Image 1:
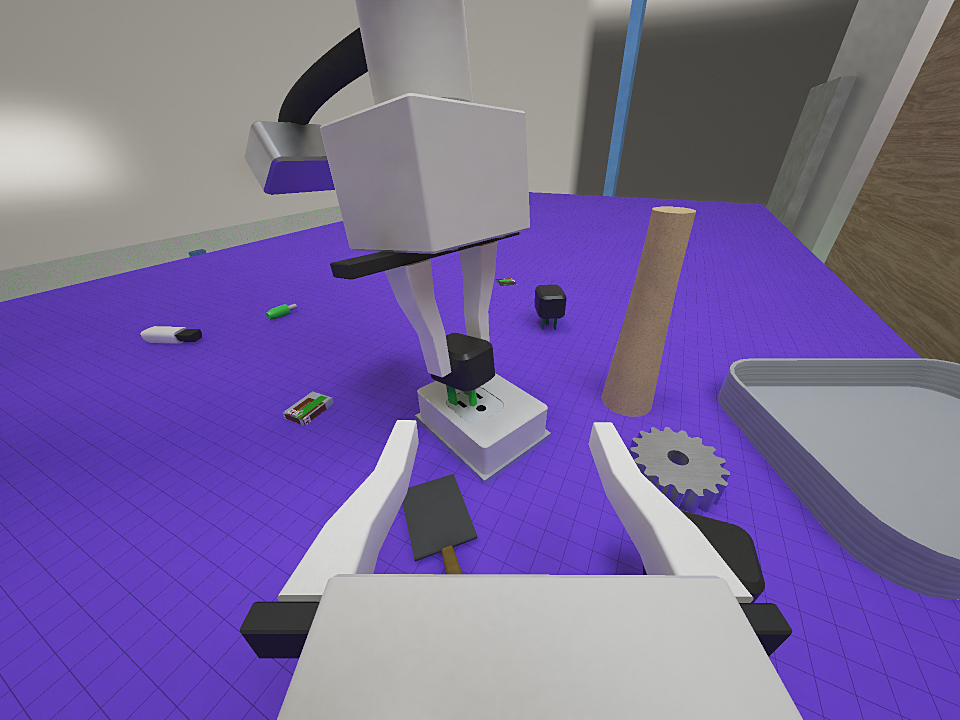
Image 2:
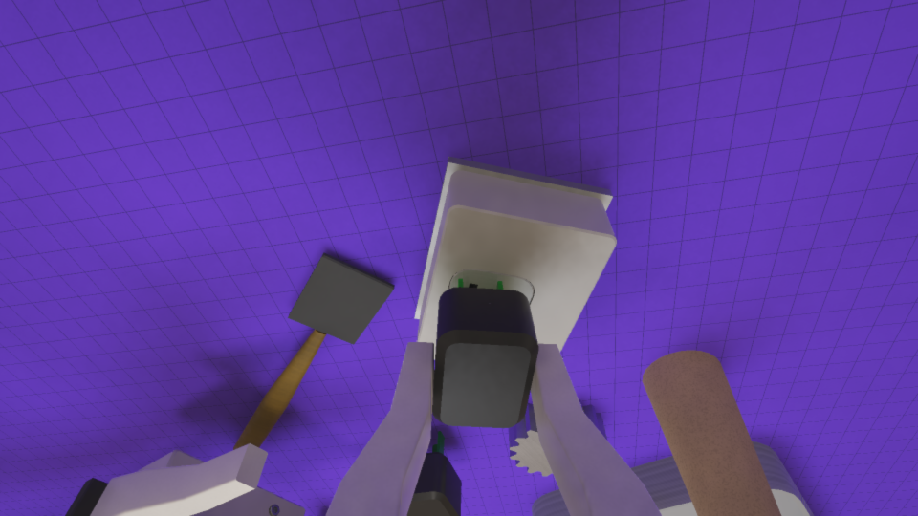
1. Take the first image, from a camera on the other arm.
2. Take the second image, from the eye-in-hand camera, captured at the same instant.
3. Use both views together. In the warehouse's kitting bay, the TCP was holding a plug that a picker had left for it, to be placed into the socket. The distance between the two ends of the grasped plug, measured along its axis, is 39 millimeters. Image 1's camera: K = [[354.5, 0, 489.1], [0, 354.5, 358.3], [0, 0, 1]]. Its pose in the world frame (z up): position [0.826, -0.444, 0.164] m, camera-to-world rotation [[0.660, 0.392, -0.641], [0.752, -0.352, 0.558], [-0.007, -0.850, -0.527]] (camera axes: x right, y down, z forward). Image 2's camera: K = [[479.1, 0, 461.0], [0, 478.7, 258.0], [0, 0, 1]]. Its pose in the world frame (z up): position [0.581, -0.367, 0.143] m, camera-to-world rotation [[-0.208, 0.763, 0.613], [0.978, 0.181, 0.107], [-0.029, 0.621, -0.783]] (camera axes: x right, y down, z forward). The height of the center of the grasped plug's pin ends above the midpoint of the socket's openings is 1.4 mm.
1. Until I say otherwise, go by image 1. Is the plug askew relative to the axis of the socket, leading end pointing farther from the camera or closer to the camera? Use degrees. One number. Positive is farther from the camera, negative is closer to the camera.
-7
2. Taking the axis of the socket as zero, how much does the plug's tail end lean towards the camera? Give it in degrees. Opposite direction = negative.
-7
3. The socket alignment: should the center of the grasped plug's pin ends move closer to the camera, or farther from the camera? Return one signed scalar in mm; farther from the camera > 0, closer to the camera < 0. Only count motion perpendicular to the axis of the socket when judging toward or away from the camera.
-0.5
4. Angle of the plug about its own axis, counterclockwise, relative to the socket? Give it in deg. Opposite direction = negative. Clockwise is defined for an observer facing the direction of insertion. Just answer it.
8
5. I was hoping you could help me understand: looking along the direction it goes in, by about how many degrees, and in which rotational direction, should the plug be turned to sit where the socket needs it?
8° clockwise
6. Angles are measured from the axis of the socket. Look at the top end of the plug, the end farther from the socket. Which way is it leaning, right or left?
Left
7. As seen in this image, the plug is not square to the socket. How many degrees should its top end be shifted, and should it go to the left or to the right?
4 degrees, to the right
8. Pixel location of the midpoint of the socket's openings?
(475, 403)
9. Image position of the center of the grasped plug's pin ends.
(466, 401)
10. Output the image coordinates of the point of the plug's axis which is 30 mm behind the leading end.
(460, 357)
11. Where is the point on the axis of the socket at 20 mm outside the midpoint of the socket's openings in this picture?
(474, 376)
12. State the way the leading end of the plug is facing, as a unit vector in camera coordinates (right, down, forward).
[0.09, 0.90, 0.43]
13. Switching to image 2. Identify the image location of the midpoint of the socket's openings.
(486, 306)
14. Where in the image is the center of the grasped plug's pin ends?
(477, 299)
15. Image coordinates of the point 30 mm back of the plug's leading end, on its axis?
(481, 363)
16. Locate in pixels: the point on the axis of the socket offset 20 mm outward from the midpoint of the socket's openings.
(487, 352)
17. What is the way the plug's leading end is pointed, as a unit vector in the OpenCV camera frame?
[-0.01, -0.51, 0.86]
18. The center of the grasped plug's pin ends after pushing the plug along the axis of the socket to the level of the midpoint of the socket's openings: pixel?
(477, 297)
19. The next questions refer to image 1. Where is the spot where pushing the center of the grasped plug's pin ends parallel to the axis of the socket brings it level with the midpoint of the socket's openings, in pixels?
(466, 403)
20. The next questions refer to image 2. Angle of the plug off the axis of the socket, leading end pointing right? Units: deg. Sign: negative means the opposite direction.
-2
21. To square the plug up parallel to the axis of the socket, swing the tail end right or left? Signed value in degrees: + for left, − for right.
2
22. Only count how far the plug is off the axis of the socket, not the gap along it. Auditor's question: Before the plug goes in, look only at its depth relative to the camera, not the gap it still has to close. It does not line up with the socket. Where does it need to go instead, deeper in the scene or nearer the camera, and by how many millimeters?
Deeper in the scene, 4.3 mm
